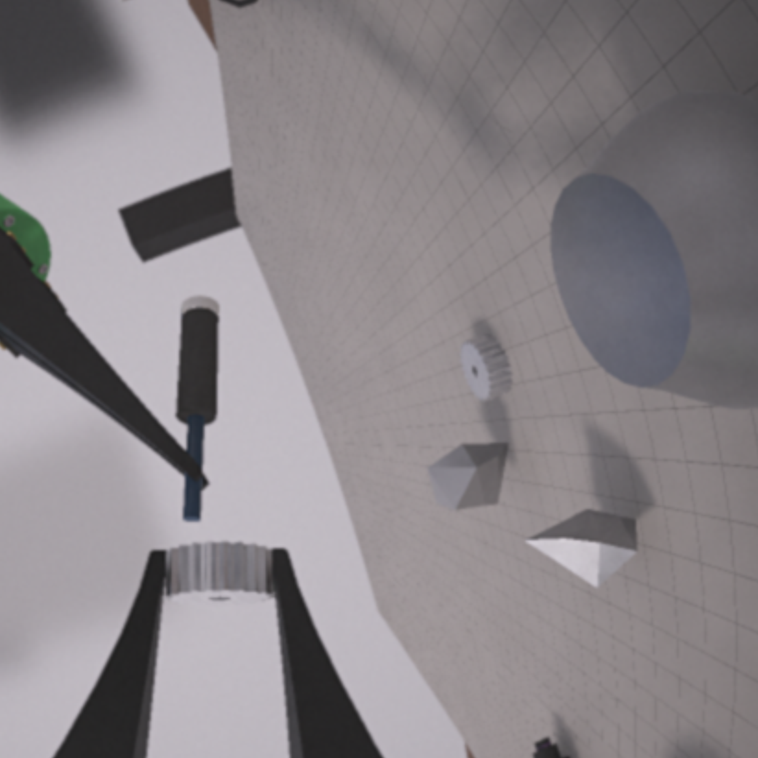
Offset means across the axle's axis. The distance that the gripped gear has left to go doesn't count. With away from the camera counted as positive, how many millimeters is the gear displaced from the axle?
-4.9 mm
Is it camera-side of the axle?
Yes.
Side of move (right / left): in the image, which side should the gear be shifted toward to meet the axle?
Left
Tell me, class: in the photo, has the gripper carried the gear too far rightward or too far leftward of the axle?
It has carried it too far rightward.
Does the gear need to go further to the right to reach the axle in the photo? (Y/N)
N
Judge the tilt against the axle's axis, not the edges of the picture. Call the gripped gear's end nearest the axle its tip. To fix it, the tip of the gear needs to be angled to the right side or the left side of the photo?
It needs to be angled to the right side.
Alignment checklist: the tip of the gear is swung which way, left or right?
left
